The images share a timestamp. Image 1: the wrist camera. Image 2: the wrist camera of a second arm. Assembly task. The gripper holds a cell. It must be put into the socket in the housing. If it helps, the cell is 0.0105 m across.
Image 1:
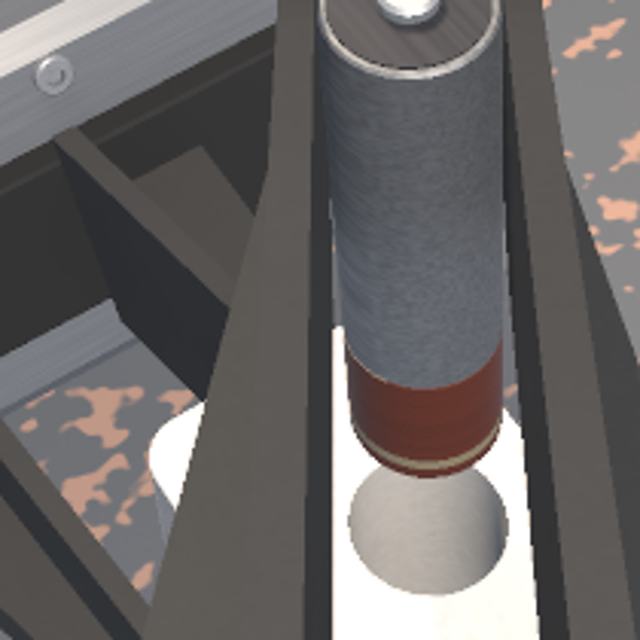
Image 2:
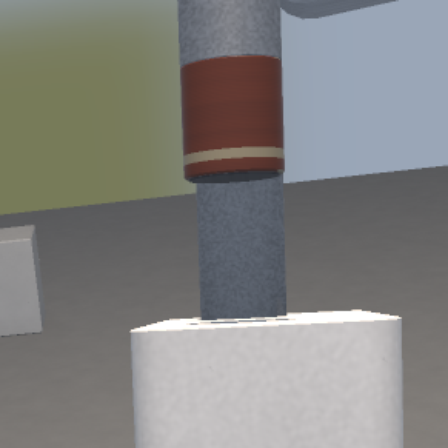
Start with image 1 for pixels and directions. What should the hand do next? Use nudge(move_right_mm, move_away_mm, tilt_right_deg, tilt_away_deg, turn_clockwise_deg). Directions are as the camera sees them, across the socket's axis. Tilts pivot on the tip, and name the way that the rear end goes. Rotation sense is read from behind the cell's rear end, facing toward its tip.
nudge(-0.2, -0.1, 0, 0, 0)
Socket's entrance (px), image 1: (427, 522)
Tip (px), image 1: (425, 413)
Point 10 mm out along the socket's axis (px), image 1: (424, 452)
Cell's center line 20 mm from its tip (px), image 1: (418, 246)
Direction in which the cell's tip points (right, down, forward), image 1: [0.15, 0.69, 0.71]
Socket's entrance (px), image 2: (240, 321)
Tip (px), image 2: (234, 178)
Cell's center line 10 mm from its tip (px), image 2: (231, 80)
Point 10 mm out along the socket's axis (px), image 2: (237, 226)
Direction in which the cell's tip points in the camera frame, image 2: [0.05, 0.99, 0.12]
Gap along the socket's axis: 15 mm
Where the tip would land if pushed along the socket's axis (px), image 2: (238, 321)
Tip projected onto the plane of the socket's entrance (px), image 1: (430, 522)
